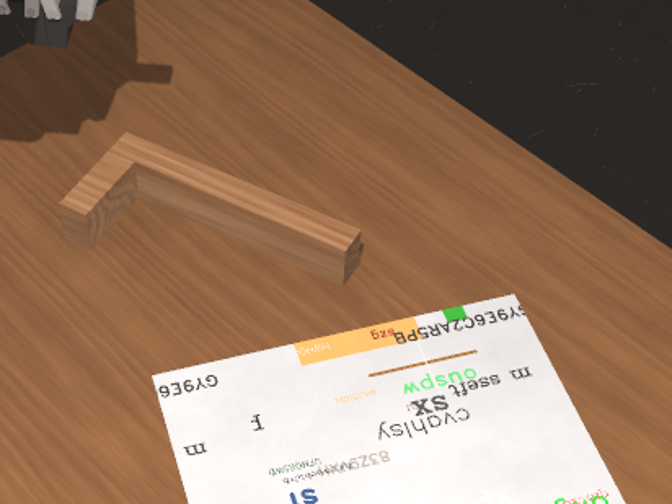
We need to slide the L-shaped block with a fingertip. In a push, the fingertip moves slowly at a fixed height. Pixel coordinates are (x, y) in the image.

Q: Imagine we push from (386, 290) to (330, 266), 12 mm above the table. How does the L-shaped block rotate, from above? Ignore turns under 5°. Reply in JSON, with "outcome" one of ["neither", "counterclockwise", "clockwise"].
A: {"outcome": "neither"}
